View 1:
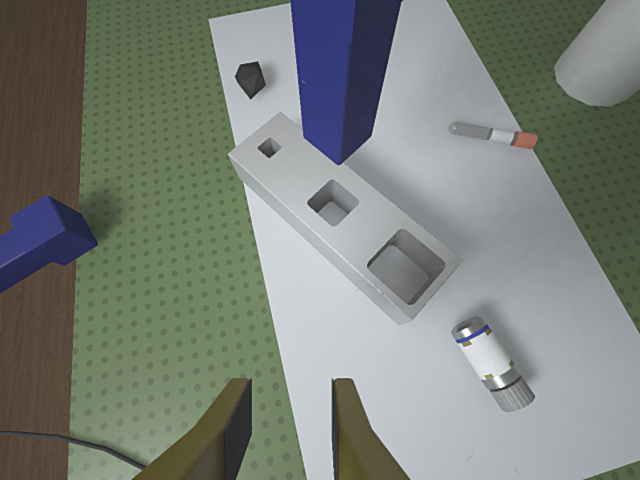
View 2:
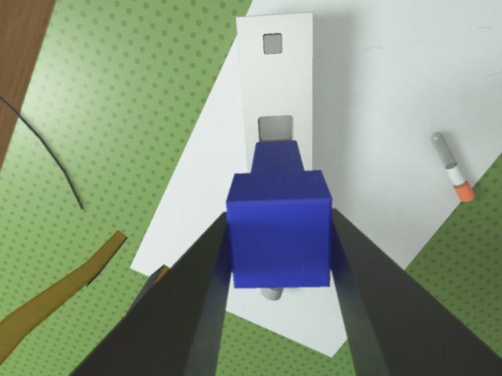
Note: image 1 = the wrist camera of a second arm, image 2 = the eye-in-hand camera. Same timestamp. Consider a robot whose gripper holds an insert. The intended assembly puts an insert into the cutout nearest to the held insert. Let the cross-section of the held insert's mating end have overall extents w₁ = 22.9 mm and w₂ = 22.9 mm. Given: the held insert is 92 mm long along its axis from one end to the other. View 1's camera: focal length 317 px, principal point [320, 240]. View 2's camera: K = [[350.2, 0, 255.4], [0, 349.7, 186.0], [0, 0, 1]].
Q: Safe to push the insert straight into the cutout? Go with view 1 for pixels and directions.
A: Yes. It's lined up and straight, so slide it straight in.
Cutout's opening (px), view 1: [333, 202]
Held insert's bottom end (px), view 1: [337, 135]
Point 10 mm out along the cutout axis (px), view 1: [333, 195]
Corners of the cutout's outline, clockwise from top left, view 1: [305, 202], [332, 177], [361, 201], [334, 228]
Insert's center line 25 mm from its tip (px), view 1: [340, 93]
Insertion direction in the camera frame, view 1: [0.01, 0.33, 0.94]
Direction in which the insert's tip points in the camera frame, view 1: [0.01, 0.33, 0.94]
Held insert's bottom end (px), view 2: [277, 161]
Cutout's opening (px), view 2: [276, 133]
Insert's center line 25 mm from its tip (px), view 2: [277, 176]
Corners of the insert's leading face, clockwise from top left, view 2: [255, 141], [297, 140], [297, 179], [257, 181]
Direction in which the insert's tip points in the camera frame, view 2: [0.05, -0.37, 0.93]
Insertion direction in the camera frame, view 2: [0.05, -0.37, 0.93]
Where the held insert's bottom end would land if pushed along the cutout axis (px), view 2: [276, 133]
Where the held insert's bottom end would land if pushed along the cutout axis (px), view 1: [333, 202]
